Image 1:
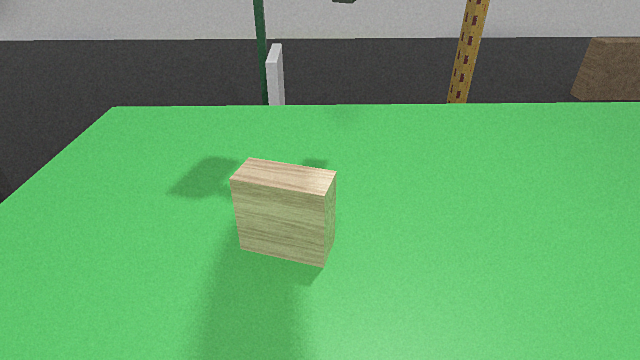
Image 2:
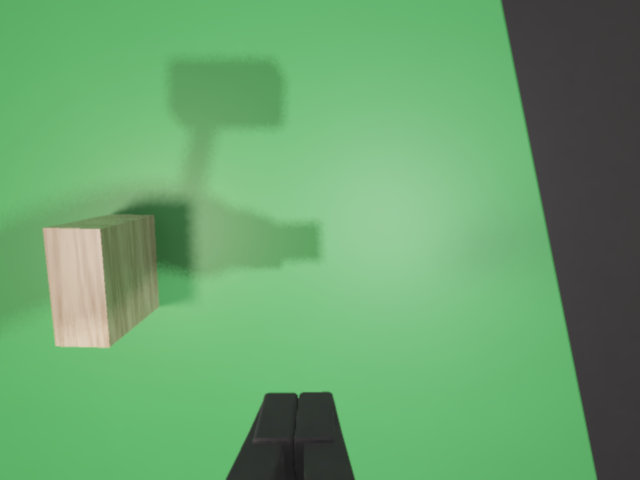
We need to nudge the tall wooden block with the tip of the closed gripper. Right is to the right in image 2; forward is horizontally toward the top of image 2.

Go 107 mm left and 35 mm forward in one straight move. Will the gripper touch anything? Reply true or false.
false
